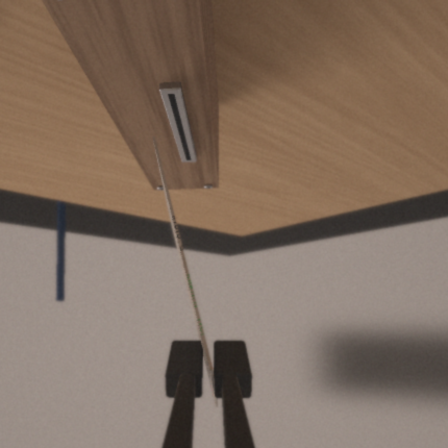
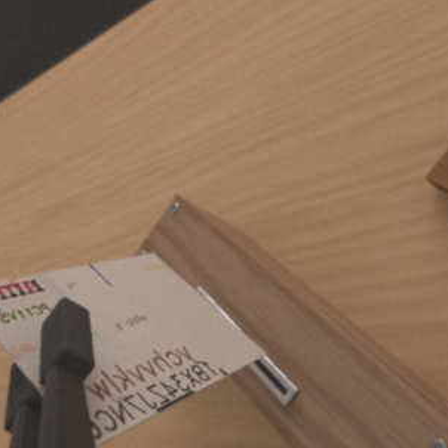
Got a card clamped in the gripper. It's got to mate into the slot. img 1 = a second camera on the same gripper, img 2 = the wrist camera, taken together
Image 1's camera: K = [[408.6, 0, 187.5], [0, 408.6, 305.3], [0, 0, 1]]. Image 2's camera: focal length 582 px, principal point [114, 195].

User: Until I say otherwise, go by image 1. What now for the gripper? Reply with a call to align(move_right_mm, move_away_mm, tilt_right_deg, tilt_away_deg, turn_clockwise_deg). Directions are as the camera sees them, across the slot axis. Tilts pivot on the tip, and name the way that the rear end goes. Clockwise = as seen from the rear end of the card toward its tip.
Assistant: align(6.7, -6.1, -11, 23, -3)
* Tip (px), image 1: [164, 188]
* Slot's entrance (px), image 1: [181, 132]
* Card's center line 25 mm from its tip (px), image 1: [176, 237]
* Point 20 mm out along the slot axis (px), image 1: [181, 182]
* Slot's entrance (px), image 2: [236, 339]
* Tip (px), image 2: [205, 300]
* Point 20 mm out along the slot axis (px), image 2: [201, 326]
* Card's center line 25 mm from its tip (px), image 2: [164, 313]
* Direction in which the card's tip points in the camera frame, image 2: [0.64, -0.03, 0.77]
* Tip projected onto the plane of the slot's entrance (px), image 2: [240, 314]
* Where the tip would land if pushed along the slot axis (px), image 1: [164, 139]
